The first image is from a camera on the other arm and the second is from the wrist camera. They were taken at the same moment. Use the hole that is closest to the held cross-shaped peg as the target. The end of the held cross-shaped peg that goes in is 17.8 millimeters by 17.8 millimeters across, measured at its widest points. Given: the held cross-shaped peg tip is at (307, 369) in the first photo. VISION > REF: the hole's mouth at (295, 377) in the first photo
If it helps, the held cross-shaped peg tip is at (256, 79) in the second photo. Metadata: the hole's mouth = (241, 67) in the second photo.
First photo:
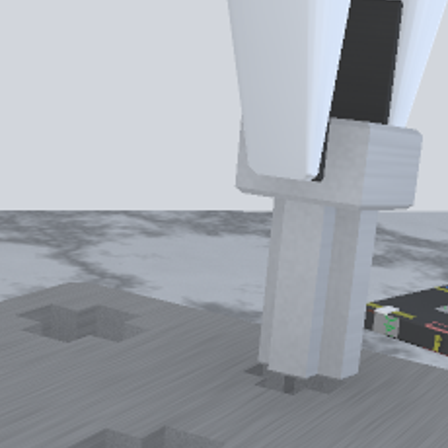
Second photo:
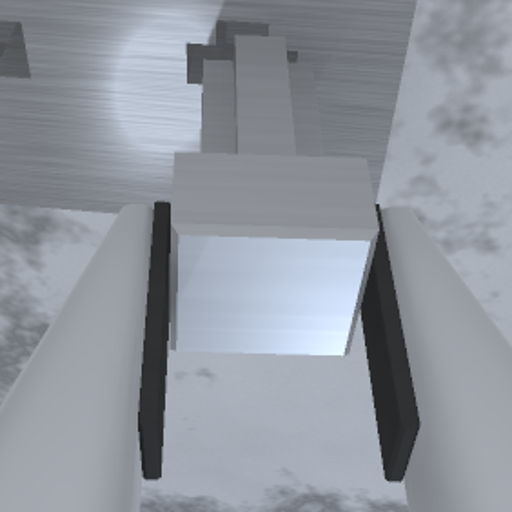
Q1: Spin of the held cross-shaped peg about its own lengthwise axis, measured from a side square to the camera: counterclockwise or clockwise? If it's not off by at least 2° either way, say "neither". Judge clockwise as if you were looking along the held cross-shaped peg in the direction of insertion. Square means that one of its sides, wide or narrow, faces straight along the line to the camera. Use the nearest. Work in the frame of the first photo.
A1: Clockwise
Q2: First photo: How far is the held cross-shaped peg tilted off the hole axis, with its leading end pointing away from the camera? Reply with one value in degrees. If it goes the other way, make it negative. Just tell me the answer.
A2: -6
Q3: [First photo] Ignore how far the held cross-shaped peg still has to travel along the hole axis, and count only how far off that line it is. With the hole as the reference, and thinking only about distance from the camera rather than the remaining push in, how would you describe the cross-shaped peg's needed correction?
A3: Closer to the camera
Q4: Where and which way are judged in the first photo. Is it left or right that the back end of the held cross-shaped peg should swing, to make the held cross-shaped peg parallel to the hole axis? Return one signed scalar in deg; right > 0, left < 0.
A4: 0
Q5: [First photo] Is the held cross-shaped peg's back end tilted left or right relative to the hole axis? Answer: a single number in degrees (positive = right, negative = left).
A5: 0
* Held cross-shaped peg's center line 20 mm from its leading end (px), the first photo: (319, 266)
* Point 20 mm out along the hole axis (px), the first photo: (305, 275)
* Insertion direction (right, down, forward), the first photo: [-0.11, 0.92, 0.38]
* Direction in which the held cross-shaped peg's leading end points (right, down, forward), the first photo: [-0.12, 0.95, 0.28]
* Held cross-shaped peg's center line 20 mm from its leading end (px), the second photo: (260, 159)
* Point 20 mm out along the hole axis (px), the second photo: (229, 149)
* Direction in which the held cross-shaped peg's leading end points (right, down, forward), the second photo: [0.00, -0.69, 0.72]
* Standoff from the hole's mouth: 1 mm
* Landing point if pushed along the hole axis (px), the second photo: (256, 75)
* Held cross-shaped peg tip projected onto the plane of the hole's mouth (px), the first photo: (307, 375)
